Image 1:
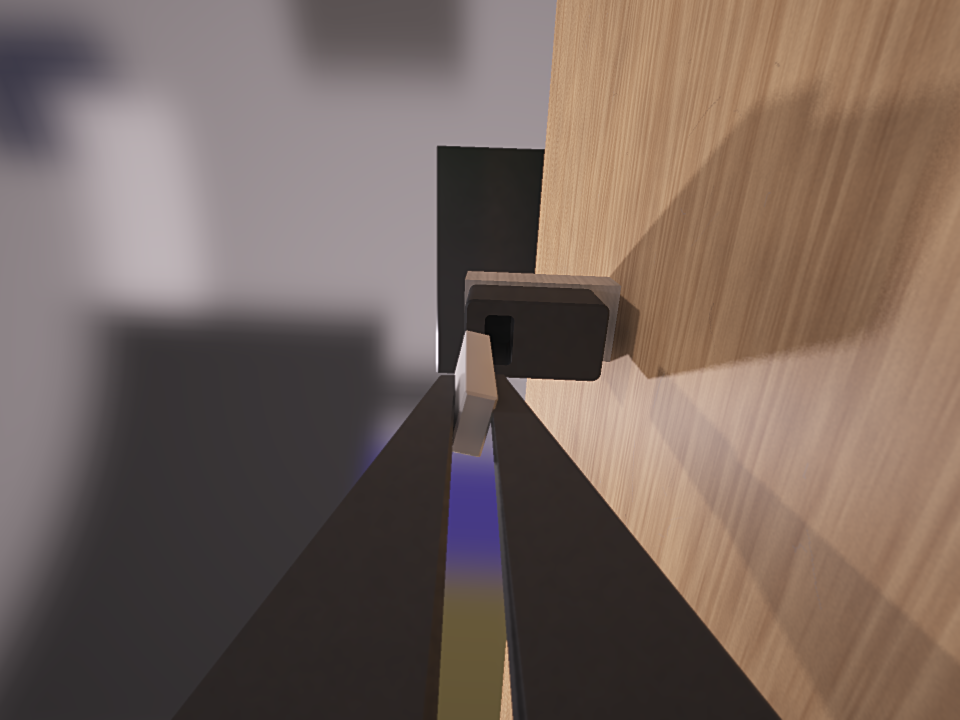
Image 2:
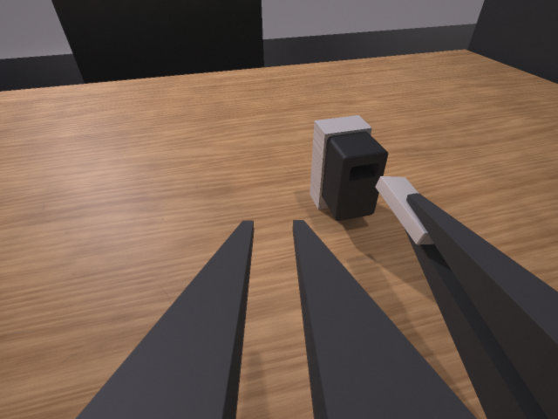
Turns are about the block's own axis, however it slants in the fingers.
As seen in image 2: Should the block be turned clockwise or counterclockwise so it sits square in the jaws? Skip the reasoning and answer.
counterclockwise

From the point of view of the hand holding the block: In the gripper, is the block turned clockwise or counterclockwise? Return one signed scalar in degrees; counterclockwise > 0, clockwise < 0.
-14

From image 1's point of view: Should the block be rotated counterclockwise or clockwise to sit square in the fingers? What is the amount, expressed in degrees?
14° counterclockwise

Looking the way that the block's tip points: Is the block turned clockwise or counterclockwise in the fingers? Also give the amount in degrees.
14° clockwise
